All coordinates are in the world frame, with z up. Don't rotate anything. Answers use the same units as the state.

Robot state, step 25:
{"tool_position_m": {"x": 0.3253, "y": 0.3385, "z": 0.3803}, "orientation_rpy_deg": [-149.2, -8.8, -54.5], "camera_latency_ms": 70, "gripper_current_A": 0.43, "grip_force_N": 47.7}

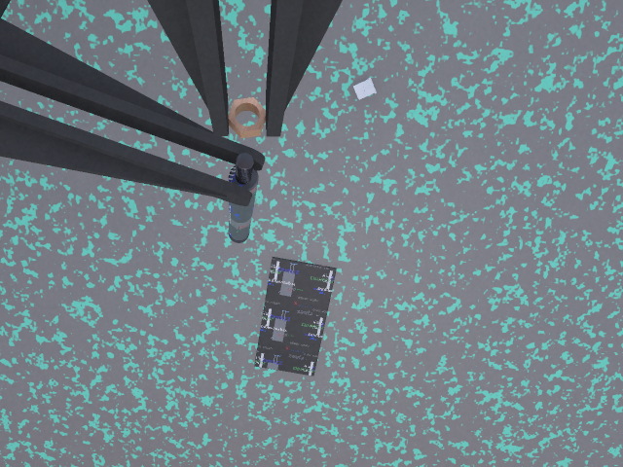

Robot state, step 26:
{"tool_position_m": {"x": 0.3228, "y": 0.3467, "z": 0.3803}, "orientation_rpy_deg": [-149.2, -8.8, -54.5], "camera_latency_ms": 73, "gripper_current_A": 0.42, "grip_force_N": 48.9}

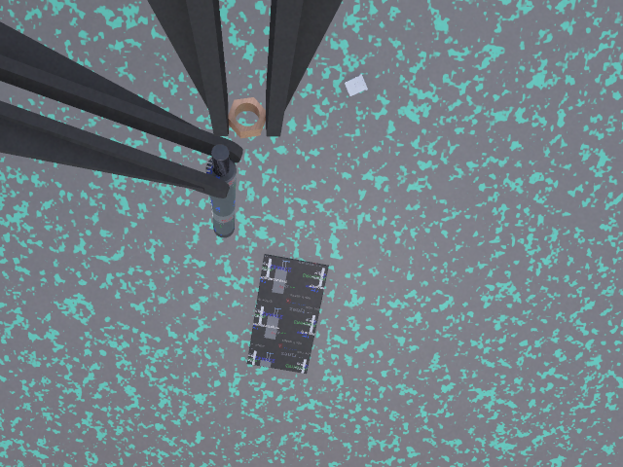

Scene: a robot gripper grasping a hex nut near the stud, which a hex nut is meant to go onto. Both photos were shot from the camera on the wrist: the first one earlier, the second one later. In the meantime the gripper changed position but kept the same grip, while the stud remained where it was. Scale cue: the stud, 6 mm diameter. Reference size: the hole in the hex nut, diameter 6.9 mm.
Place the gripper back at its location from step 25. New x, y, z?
{"x": 0.3253, "y": 0.3385, "z": 0.3803}
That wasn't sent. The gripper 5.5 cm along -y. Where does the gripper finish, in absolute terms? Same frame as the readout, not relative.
{"x": 0.3228, "y": 0.2917, "z": 0.3803}
